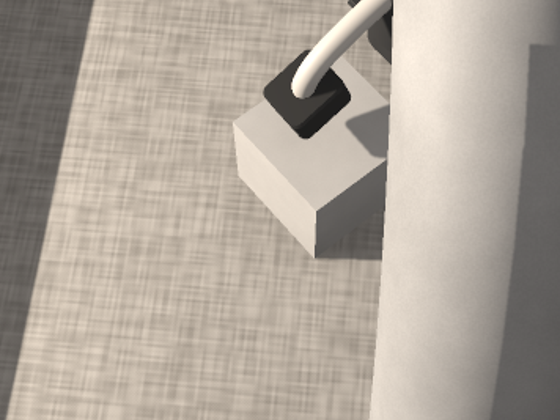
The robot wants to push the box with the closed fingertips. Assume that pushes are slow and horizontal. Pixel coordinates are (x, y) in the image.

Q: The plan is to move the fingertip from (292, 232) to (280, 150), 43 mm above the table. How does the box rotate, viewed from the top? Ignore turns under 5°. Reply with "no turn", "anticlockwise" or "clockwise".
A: clockwise
